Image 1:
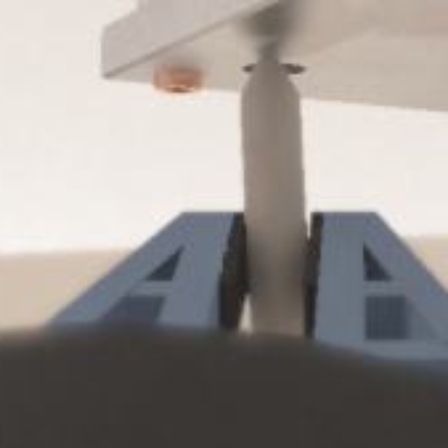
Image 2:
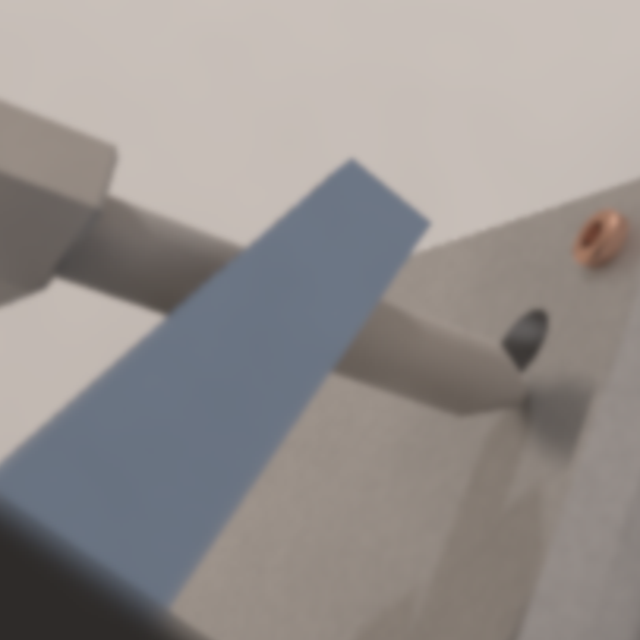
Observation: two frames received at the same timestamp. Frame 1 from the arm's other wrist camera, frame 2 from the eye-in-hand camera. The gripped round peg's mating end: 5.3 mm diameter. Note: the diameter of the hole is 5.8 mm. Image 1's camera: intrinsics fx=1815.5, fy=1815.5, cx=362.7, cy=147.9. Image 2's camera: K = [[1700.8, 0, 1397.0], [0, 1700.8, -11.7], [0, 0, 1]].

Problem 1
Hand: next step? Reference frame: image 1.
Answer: Tilt the gripped round peg's back end 3° to the left, pivoting on its tip. Move the gripped round peg 0.5 mm to the right and 5.0 mm away from the viewer. Then slide it straight in.
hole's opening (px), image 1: [274, 69]
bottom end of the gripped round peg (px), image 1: [268, 60]
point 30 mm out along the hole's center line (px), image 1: [271, 406]
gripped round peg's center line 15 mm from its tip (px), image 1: [276, 231]
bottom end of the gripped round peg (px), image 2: [519, 394]
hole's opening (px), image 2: [520, 345]
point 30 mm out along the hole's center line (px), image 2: [91, 157]
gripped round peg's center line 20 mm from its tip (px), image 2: [229, 289]
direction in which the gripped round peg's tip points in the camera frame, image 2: [0.56, 0.49, 0.67]
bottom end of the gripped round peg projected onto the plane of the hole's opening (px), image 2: [522, 396]
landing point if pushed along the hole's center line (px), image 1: [268, 58]
